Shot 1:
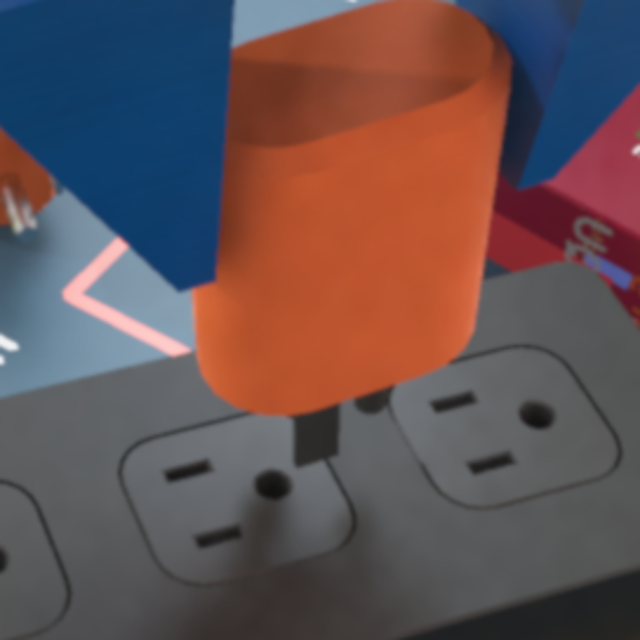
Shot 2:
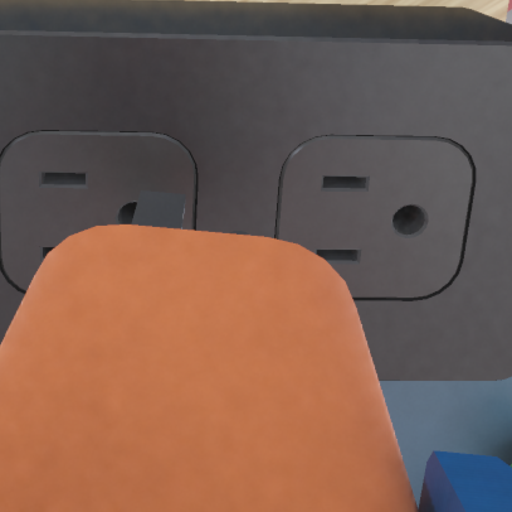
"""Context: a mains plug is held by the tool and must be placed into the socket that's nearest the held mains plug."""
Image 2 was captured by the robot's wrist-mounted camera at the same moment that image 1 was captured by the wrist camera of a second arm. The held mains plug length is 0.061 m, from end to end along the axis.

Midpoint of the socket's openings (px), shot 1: (236, 494)
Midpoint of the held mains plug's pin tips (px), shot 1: (332, 416)
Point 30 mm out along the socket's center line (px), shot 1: (255, 351)
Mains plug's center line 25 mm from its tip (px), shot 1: (336, 295)
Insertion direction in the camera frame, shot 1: [-0.01, 0.56, 0.83]
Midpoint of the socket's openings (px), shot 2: (96, 217)
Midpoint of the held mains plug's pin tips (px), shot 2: (197, 240)
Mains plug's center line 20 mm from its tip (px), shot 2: (189, 331)
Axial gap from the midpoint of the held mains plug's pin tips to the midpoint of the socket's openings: 9.9 mm
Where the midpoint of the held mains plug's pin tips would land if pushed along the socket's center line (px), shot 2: (191, 207)
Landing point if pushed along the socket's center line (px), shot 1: (323, 460)

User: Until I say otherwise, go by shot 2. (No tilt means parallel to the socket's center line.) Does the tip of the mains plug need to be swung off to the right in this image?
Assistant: No.

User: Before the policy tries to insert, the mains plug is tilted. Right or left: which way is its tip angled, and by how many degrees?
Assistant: Right, 7 degrees

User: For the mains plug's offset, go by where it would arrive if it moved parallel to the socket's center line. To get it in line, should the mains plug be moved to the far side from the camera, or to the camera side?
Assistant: To the far side from the camera, 1.4 mm.

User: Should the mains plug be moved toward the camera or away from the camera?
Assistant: away from the camera

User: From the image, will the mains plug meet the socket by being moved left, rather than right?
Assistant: Yes

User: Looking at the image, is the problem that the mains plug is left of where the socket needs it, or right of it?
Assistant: It's right of it.

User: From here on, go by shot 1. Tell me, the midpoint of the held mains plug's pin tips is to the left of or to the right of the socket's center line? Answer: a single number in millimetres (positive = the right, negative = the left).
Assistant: 11.8

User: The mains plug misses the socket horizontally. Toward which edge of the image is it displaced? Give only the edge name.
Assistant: right
